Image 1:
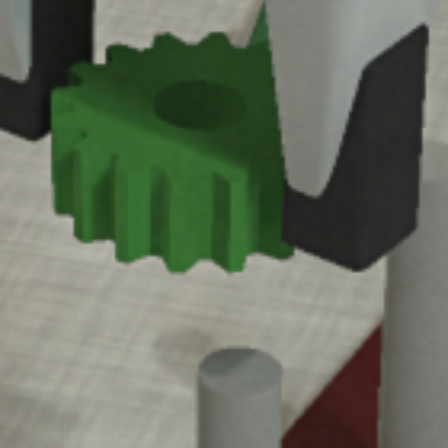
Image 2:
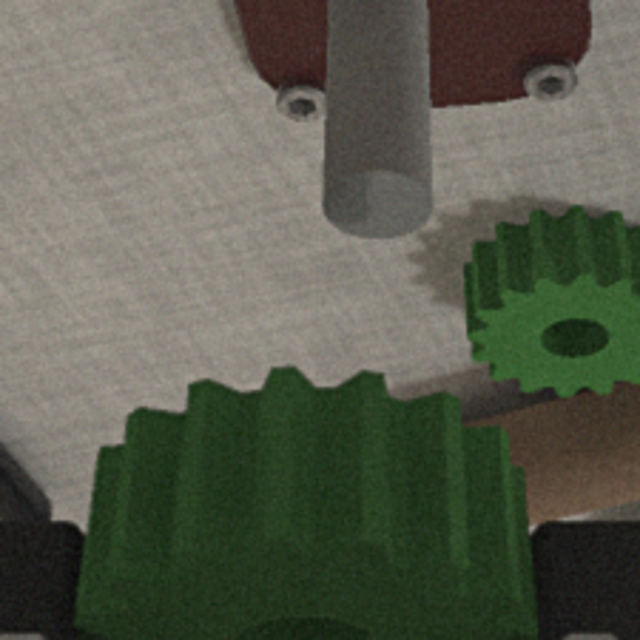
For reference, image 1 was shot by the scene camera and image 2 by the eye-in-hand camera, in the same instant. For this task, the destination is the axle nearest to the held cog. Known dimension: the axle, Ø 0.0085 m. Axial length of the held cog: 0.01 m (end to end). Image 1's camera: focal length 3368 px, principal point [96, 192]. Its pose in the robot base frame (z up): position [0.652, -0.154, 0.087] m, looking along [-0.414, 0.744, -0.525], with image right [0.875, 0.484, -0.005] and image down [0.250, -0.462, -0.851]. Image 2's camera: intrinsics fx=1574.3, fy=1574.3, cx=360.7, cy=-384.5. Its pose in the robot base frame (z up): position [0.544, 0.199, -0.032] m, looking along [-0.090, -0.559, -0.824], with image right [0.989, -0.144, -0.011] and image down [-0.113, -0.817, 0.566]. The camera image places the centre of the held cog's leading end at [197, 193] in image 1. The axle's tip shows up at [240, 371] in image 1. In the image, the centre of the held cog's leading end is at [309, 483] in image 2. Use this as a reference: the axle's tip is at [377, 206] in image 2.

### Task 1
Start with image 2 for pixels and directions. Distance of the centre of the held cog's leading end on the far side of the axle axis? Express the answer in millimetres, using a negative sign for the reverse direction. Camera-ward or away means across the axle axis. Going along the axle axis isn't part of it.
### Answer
2
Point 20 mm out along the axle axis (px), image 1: [243, 201]
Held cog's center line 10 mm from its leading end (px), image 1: [198, 105]
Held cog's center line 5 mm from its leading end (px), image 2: [307, 563]
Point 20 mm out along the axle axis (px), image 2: [377, 471]
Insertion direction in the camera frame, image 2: [0.01, -0.57, 0.82]
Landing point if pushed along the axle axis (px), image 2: [319, 217]
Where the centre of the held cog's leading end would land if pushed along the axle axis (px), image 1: [195, 362]
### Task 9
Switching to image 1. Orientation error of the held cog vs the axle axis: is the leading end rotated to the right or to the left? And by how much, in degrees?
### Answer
0°
